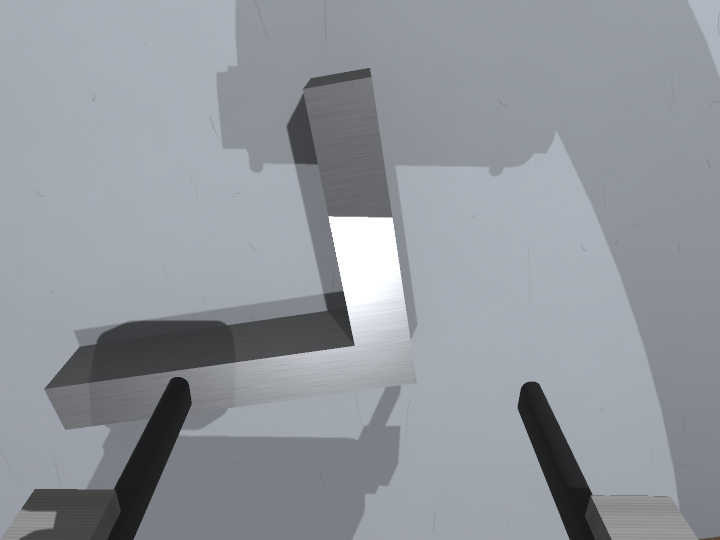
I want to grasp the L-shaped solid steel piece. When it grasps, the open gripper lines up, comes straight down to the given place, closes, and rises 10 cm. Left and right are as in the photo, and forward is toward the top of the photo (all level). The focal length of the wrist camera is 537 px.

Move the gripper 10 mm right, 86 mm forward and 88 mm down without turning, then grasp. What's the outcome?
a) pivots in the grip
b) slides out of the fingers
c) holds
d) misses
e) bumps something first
d

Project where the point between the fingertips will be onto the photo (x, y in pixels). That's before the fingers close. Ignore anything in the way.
(384, 37)

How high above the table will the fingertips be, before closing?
20 mm
